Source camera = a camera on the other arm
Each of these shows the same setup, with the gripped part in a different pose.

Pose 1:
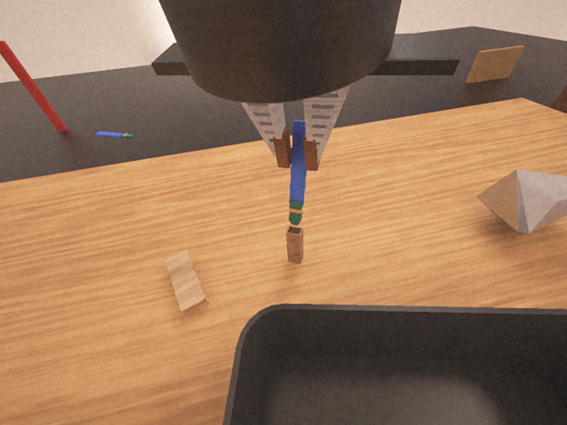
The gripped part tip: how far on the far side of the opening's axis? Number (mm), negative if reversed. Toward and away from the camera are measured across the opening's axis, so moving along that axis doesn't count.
1.7
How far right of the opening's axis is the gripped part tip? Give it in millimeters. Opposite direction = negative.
0.6
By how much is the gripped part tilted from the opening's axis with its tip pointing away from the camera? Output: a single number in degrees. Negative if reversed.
-15
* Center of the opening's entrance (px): (294, 230)
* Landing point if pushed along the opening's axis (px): (295, 228)

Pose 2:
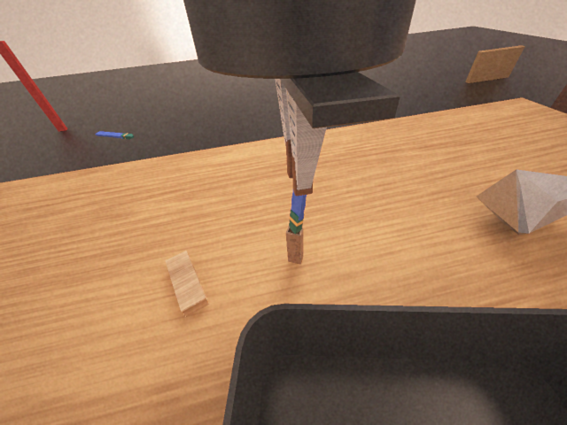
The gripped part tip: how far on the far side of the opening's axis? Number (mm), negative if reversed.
-1.4
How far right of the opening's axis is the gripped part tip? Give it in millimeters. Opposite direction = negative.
0.3
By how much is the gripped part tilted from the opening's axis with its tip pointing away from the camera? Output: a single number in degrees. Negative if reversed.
1
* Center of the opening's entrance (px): (294, 230)
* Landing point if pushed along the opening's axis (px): (294, 231)
